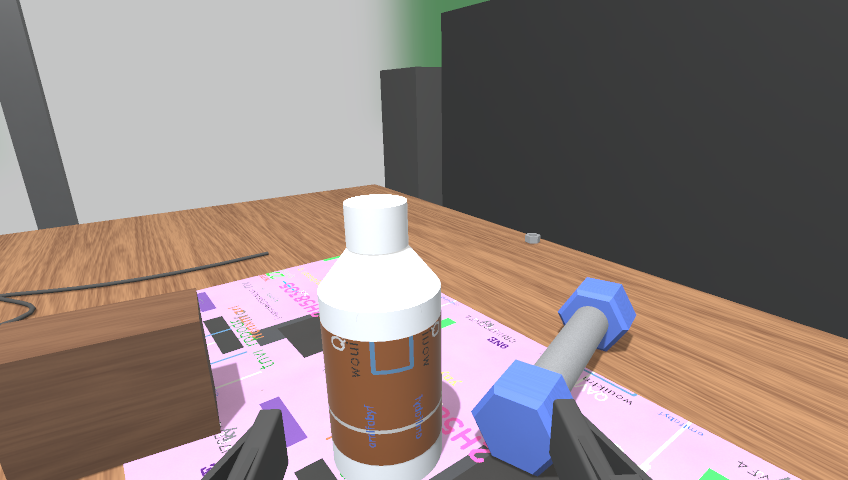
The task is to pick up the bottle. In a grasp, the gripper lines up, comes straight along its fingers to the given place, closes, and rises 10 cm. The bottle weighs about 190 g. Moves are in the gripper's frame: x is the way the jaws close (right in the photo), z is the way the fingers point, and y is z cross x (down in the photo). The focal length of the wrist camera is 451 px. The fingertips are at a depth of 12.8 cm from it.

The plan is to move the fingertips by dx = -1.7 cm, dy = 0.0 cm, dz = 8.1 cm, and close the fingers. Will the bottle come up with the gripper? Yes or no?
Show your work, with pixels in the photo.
Open fingertips: (294, 307) and (460, 302)
Their height above the table: 8.7 cm
Way in: clear.
The fingers overlap it by 2.0 cm from their tips.
Width at the pads: 5.3 cm
Once gripped, the pads press on it about 20° from head-on.
Weight: about 190 g
Center of mass: (383, 354)
The pads can hold that.
Answer: Yes
